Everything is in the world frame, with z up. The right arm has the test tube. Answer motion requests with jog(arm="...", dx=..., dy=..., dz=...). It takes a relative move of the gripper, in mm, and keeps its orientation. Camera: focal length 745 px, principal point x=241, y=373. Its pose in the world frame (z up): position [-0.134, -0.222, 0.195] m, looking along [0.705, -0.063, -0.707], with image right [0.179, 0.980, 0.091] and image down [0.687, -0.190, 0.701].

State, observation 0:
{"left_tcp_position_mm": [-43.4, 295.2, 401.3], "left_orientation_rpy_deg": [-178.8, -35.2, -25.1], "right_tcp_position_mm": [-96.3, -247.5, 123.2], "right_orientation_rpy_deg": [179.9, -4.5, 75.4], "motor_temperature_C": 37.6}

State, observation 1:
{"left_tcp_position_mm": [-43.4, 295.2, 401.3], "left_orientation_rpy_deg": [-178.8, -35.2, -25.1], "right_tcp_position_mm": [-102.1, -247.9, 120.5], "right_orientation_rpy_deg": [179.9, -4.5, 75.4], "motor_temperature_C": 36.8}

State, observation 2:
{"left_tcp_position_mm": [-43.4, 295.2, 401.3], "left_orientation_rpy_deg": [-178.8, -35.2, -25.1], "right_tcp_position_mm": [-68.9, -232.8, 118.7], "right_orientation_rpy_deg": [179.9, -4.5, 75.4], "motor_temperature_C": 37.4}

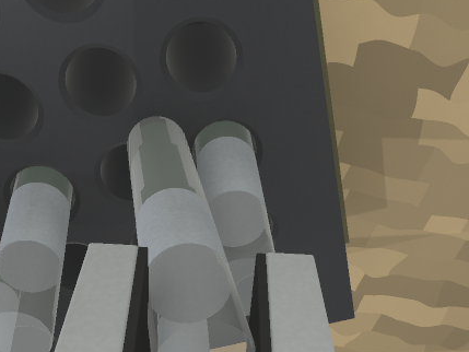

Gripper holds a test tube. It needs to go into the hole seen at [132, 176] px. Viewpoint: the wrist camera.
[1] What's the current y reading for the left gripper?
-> 295.2
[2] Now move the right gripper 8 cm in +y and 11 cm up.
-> jog(arm="right", dx=0.0, dy=80.0, dz=110.0)
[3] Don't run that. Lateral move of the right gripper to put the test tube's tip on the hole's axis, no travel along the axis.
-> jog(arm="right", dx=6.4, dy=-7.2, dz=0.0)
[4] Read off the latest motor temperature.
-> 37.4 C
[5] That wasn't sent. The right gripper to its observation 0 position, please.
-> jog(arm="right", dx=-27.4, dy=-14.7, dz=4.5)
